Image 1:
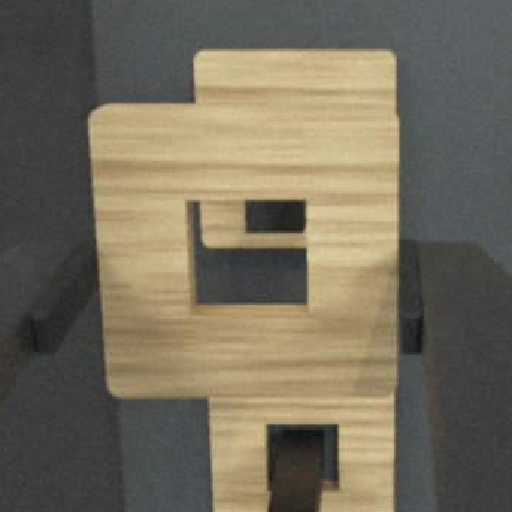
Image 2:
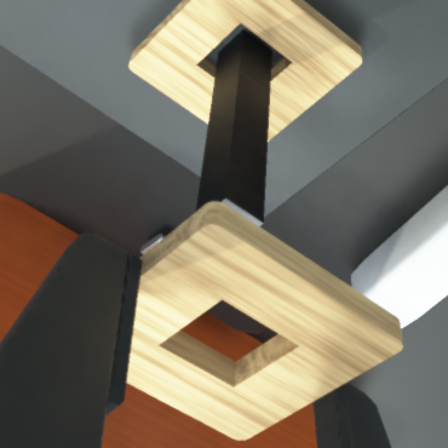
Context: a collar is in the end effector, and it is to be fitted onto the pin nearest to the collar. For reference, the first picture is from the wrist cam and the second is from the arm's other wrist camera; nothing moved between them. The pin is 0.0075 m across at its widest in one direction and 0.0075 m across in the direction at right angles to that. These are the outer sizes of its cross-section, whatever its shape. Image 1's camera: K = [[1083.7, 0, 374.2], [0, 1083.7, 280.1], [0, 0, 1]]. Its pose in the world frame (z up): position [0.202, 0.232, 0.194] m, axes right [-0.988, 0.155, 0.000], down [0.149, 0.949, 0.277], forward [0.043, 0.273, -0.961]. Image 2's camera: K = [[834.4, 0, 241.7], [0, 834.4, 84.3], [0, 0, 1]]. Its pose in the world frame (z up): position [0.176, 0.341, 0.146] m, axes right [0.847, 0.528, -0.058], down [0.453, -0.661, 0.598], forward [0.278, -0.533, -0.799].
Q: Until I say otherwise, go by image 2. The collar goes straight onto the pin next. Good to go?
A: Yes. It's lined up and straight, so guide it straight on.
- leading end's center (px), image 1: (251, 249)
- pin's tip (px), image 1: (273, 205)
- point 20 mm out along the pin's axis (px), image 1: (257, 242)
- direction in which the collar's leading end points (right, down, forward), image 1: [0.00, -0.28, 0.96]
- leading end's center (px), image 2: (230, 320)
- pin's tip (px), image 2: (228, 223)
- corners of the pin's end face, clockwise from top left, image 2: (193, 223), (225, 198), (263, 223), (231, 247)
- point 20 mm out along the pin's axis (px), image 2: (218, 333)
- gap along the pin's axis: 18 mm
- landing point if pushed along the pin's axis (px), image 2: (238, 222)
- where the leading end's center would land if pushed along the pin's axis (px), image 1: (267, 214)
